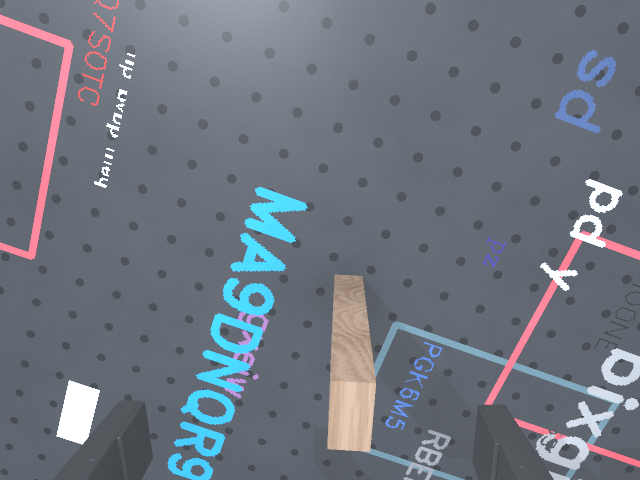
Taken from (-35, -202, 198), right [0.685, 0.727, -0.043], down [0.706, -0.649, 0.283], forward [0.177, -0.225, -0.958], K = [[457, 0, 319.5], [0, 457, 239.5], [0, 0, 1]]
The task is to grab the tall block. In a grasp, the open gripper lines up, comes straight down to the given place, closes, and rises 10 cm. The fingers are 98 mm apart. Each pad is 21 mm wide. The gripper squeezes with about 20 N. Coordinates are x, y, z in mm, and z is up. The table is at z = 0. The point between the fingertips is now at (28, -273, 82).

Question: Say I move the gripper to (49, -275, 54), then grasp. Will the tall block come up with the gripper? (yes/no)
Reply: no
